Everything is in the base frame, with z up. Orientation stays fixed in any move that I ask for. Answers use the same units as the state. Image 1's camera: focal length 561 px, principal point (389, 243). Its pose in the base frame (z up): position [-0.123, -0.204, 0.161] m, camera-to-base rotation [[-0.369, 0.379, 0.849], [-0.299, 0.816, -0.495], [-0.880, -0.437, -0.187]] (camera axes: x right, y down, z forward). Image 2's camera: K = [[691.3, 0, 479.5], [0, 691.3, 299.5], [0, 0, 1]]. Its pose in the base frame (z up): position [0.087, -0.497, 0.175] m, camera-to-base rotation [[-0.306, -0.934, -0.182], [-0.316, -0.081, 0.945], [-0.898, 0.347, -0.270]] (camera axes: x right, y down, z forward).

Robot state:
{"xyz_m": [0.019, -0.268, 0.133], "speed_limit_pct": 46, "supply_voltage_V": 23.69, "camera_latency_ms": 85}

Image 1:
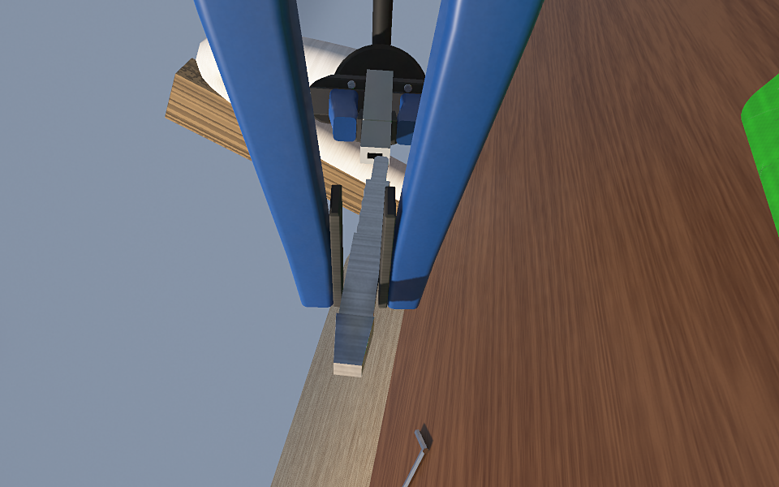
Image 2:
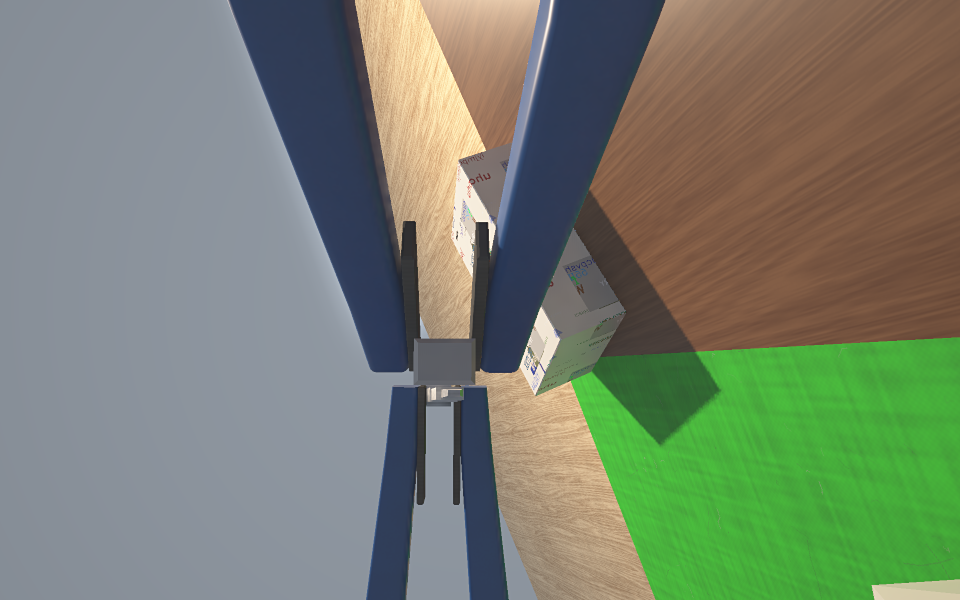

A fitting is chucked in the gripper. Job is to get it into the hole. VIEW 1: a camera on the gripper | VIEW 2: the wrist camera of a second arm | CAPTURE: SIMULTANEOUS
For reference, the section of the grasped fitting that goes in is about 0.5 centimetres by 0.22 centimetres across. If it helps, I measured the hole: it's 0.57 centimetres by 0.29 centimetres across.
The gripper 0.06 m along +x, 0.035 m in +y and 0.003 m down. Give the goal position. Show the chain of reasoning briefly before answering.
Now at [0.019, -0.268, 0.133]
Move by [0.060, 0.035, -0.003]
x: 0.019 + 0.060 = 0.079
y: -0.268 + 0.035 = -0.233
z: 0.133 - 0.003 = 0.130
Answer: [0.079, -0.233, 0.130]
